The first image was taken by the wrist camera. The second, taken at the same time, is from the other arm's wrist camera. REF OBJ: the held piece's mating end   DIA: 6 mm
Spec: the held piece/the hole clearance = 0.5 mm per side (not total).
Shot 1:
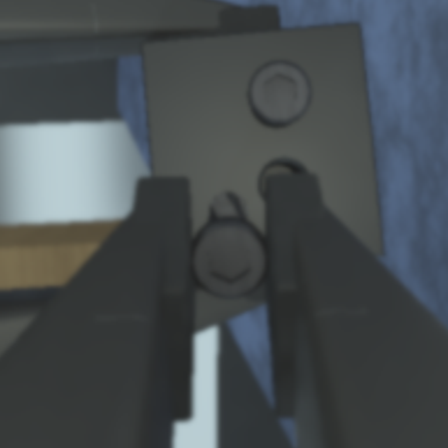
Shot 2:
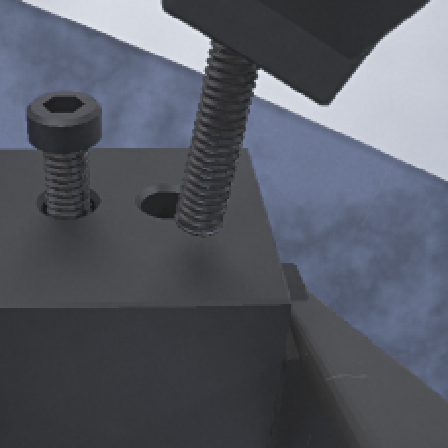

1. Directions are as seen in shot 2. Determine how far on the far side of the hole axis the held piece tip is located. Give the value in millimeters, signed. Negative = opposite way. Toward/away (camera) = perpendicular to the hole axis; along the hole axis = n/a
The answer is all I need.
-8.8
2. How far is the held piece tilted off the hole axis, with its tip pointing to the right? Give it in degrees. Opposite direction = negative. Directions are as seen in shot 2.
-8.1
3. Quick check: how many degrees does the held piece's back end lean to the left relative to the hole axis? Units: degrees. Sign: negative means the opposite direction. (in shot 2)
-8.1
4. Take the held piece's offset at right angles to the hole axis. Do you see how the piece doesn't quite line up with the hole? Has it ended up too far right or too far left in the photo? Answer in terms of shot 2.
It's ended up too far right.
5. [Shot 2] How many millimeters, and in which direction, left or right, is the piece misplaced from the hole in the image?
4.0 mm, right
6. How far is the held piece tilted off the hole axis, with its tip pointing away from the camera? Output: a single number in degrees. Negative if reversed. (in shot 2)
-1.0
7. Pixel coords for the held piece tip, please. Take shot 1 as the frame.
(228, 209)
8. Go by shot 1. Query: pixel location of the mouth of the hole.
(284, 184)
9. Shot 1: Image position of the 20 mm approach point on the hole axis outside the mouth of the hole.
(291, 182)
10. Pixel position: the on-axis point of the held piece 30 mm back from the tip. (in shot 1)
(229, 248)
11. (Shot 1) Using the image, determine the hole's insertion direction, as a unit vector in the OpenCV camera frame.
[-0.02, 0.11, 0.99]
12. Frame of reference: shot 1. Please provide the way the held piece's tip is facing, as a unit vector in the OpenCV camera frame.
[-0.04, -0.03, 1.00]
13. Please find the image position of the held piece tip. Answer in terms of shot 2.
(197, 223)
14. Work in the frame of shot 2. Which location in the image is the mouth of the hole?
(167, 200)
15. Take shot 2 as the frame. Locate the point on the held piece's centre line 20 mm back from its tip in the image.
(231, 73)
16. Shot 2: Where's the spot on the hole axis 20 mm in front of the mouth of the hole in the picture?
(171, 61)
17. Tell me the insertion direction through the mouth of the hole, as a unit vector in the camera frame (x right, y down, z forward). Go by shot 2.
[-0.01, 0.84, 0.54]
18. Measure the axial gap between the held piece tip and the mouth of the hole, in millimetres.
2.7 mm
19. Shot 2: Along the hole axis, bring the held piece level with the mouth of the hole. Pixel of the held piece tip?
(196, 241)
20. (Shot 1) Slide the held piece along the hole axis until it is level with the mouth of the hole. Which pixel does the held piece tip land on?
(228, 209)
